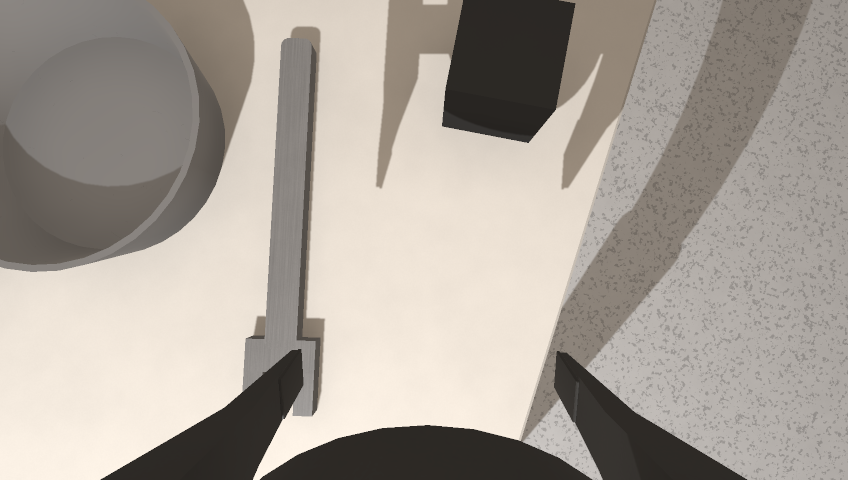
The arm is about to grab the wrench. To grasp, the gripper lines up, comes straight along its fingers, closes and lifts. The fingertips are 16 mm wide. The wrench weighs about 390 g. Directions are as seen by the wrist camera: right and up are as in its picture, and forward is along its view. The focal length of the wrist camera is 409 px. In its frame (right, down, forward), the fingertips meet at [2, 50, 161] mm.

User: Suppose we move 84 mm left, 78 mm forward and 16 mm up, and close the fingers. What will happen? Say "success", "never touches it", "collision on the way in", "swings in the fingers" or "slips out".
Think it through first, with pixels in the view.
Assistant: Open fingertips: [198, 298] and [367, 299]
Their height above the table: 7 mm
Way in: clear.
The fingers overlap it by 6 mm from their tips.
Width at the pads: 18 mm
Once gripped, the pads press on it head-on.
Weight: about 390 g
Center of mass: [289, 239]
The pads can hold that.
Answer: success

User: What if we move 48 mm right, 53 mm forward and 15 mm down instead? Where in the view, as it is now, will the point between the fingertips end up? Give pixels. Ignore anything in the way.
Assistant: [518, 364]

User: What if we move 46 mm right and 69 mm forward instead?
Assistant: [508, 329]

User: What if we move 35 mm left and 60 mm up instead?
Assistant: [339, 215]

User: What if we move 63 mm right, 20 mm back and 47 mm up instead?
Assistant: [613, 250]
